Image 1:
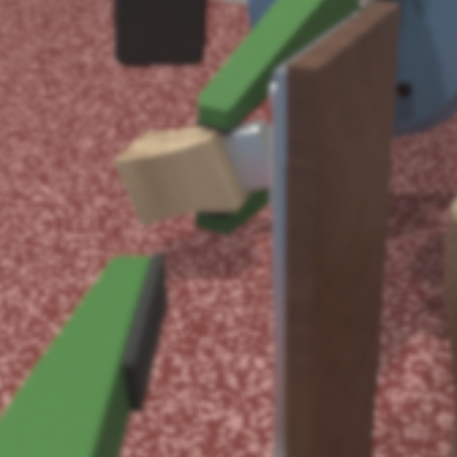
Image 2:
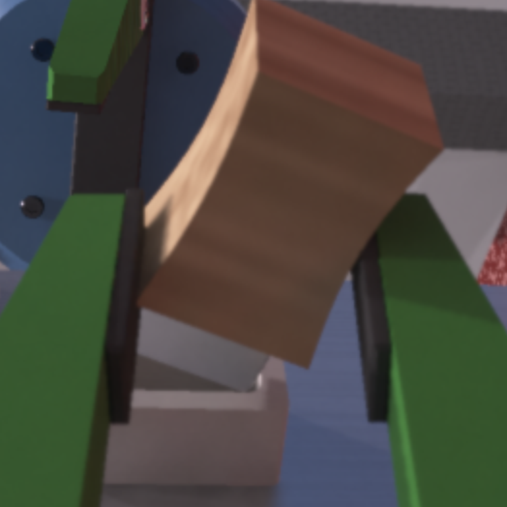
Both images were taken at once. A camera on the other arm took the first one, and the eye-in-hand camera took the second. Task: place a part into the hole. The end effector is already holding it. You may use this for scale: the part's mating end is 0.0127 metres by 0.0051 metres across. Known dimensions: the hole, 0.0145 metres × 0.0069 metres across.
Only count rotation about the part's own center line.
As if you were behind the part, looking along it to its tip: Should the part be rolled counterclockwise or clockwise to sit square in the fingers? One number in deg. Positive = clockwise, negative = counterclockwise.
0.4
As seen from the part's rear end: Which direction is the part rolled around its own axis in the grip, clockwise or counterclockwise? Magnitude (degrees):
Counterclockwise, 0.4 degrees
